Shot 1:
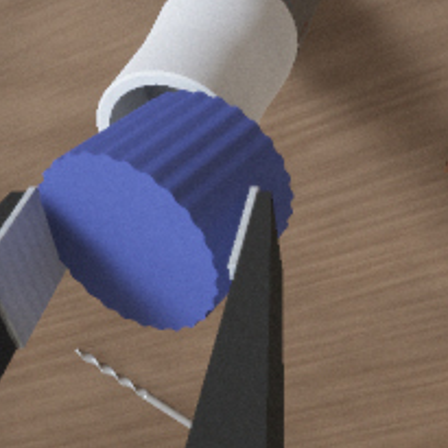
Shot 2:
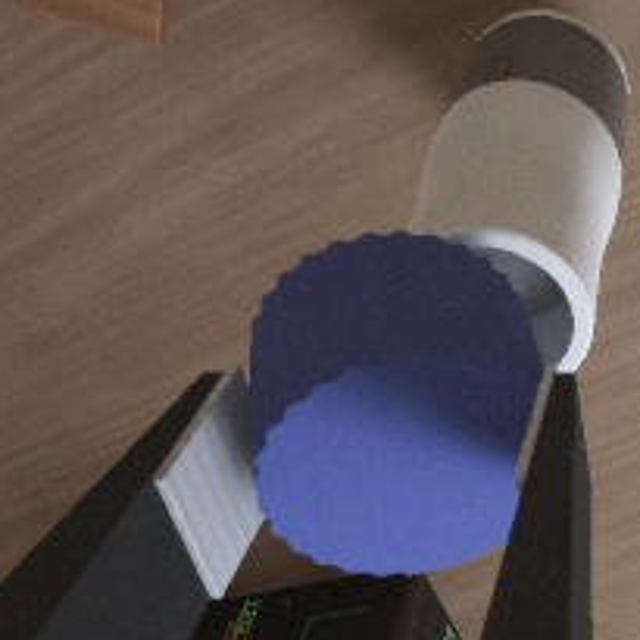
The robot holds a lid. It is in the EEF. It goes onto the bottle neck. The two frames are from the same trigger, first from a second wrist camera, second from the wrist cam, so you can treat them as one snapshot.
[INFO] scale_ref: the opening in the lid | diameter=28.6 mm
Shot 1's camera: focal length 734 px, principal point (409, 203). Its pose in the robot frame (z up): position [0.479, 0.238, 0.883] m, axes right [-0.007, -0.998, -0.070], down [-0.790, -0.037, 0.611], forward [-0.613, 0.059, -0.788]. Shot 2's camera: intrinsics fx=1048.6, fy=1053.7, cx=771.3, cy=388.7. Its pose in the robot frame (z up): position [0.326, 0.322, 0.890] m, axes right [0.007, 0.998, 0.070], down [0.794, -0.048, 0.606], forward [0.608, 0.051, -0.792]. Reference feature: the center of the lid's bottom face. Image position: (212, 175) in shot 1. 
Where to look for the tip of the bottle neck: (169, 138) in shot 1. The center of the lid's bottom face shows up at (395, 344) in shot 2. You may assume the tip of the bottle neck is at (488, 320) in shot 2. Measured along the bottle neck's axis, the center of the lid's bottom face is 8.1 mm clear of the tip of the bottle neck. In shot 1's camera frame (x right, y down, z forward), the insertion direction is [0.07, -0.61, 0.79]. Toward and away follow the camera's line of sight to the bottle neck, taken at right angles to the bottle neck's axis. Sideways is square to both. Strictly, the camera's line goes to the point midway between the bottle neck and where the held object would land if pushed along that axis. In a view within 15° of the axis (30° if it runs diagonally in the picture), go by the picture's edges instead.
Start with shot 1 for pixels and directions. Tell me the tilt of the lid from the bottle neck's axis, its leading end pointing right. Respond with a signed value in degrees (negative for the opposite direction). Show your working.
Leading end at (212, 175)
20 mm back along its center line: (140, 234)
If it were straight, that would be at (176, 247)
The difference has a component of 38.0 px left
At about 6.5 px/mm, that's 38.0 / 6.5 = 5.8 mm
Its rear end leans asin(5.8 / 20) = 17° that way, so its leading end points right
So: 17
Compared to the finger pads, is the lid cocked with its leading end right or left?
Right
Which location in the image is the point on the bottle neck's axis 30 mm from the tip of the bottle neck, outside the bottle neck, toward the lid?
(107, 242)
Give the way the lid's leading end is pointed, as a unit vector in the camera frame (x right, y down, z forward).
[0.36, -0.50, 0.78]
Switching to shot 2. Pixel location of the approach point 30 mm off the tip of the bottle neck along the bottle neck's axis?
(449, 470)
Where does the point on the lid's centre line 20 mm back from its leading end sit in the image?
(415, 451)
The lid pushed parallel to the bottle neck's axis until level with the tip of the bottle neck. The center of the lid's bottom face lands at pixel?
(409, 309)
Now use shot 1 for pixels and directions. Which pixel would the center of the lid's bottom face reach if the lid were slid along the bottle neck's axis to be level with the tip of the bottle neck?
(224, 150)
